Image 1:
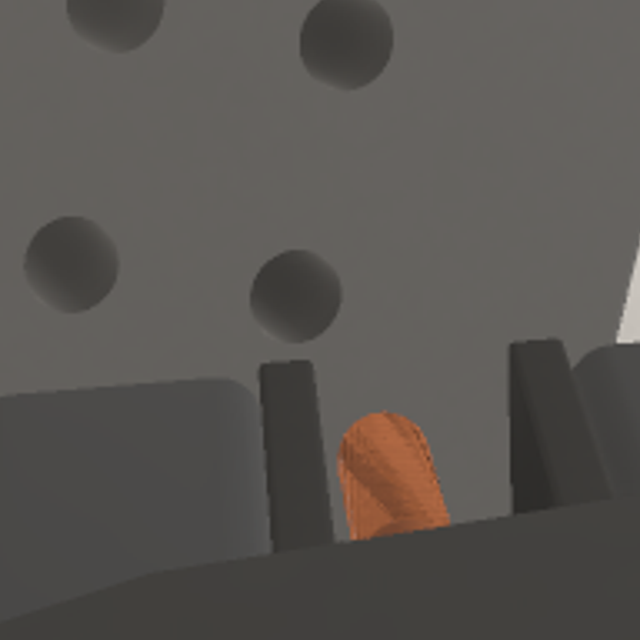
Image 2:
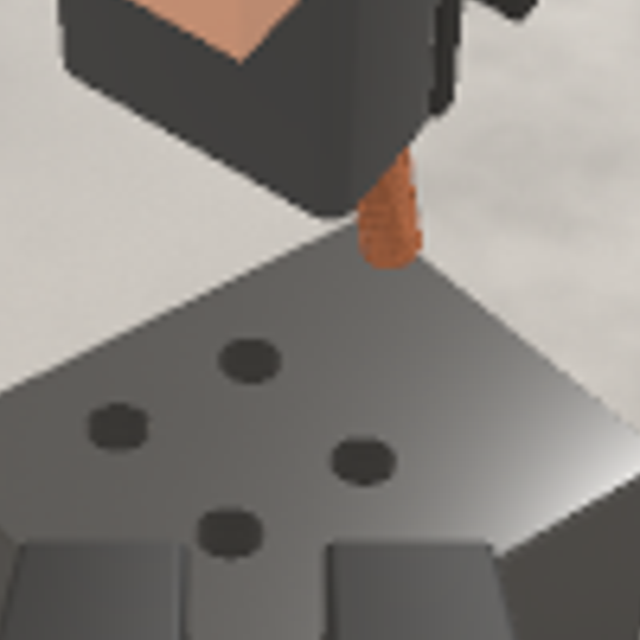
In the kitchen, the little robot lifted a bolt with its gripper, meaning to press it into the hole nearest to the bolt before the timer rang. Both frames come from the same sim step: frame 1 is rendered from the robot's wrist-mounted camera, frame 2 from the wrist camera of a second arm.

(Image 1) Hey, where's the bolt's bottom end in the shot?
[382, 455]
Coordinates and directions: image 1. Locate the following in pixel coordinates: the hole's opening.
[296, 297]
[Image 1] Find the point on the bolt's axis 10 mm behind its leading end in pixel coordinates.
[397, 520]
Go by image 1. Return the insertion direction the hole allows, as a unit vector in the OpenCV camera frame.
[-0.21, -0.38, 0.90]
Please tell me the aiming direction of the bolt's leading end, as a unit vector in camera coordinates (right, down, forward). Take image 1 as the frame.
[0.02, -0.38, 0.92]
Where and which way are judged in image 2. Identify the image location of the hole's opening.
[363, 461]
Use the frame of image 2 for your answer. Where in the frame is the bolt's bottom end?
[391, 246]
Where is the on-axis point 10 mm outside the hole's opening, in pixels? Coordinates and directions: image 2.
[372, 353]
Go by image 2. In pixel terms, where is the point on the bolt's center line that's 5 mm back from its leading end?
[384, 194]
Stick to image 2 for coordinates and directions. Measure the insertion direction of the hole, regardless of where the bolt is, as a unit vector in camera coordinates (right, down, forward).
[-0.03, 0.72, 0.70]
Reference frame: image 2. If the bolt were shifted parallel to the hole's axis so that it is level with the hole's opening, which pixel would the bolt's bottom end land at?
[369, 491]
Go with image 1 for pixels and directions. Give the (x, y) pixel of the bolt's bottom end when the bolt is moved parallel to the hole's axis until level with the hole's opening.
[258, 341]
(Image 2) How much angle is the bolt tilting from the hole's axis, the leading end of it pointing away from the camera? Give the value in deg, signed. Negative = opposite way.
10
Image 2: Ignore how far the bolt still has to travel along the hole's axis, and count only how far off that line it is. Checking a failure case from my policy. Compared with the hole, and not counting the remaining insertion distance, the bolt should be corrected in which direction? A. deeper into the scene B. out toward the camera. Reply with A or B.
A
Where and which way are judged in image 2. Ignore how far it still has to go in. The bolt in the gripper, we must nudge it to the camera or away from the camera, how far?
Away from the camera, 3 mm.
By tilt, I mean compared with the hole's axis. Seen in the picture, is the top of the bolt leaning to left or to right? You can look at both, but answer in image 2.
left
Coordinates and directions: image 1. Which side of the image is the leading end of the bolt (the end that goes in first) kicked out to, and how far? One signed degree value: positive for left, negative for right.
-13°
